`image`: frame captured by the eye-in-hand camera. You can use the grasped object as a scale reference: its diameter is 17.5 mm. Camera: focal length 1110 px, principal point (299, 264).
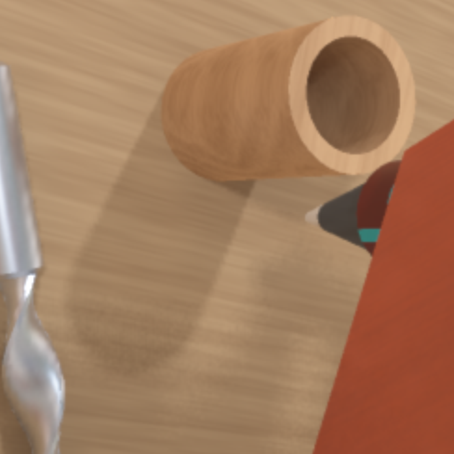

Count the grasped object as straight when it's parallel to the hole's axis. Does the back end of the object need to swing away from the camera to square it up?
Yes

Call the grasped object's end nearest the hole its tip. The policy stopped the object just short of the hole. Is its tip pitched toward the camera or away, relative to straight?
Its tip is pitched away from the camera.

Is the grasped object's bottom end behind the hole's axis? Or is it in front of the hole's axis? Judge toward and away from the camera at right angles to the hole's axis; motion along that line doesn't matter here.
In front

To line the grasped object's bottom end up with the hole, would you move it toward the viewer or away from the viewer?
Away

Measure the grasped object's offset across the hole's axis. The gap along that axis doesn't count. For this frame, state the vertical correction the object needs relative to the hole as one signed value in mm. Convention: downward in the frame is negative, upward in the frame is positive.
+22.4 mm

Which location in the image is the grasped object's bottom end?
(309, 217)

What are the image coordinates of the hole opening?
(354, 95)

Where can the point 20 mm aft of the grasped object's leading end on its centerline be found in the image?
(373, 216)

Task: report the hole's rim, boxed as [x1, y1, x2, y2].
[306, 36, 400, 153]

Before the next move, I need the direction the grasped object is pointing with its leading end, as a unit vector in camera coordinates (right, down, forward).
[-0.52, -0.02, 0.85]

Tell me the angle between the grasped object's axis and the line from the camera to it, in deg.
31.7°

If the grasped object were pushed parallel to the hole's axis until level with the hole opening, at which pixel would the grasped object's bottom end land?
(258, 217)

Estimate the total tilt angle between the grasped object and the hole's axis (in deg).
2.8°
